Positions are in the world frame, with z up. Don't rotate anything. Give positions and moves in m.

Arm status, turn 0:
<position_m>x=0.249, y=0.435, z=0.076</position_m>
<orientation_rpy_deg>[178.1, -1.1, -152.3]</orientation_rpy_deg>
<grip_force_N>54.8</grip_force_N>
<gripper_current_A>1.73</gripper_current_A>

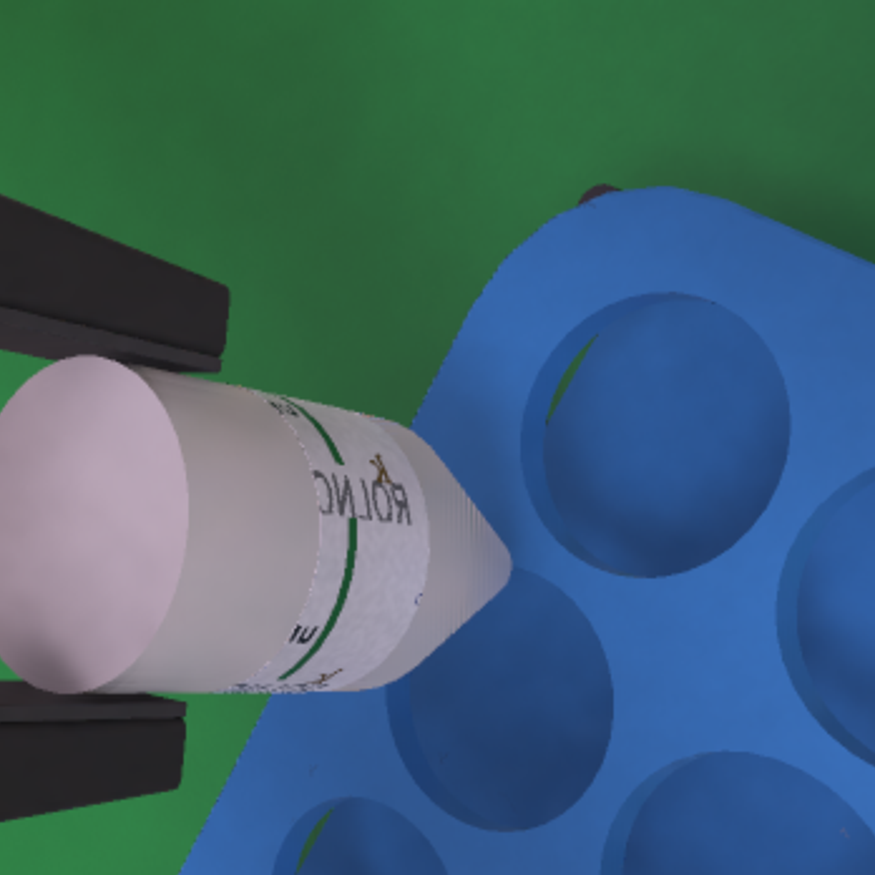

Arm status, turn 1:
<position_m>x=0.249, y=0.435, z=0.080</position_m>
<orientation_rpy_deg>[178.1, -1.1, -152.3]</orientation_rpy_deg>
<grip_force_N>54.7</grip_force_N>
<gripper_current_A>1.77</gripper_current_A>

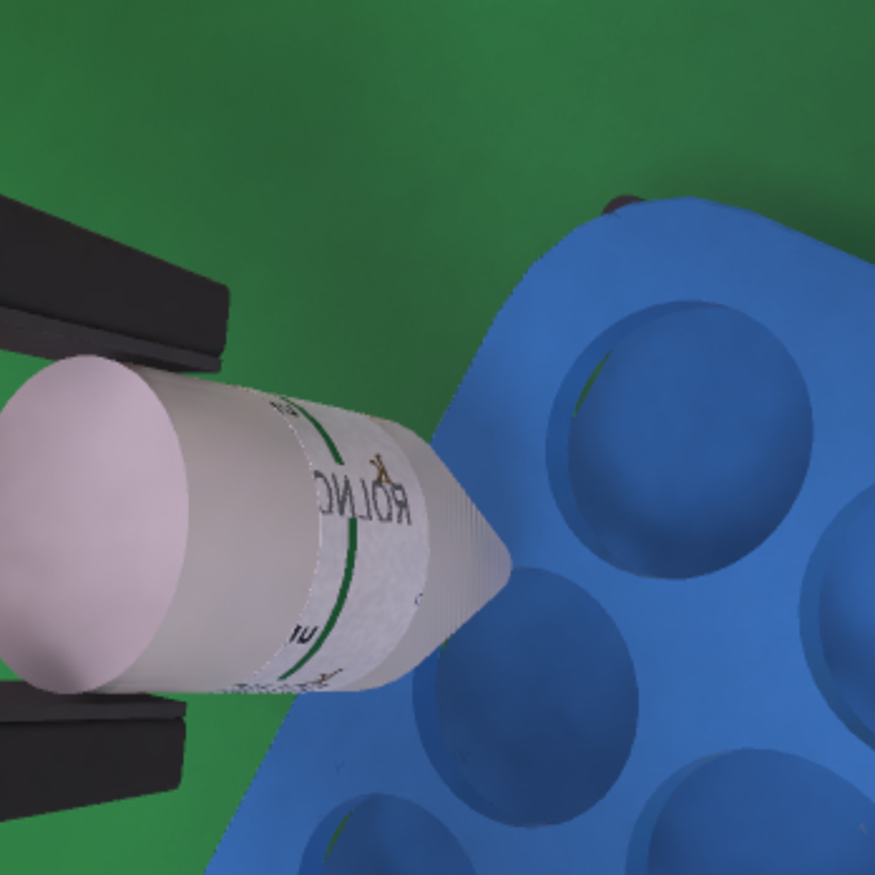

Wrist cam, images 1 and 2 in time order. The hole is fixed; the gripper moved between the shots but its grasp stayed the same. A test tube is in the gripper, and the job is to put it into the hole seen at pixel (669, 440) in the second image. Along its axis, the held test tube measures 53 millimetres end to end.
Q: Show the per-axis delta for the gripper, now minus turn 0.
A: x=0.000, y=0.000, z=0.004
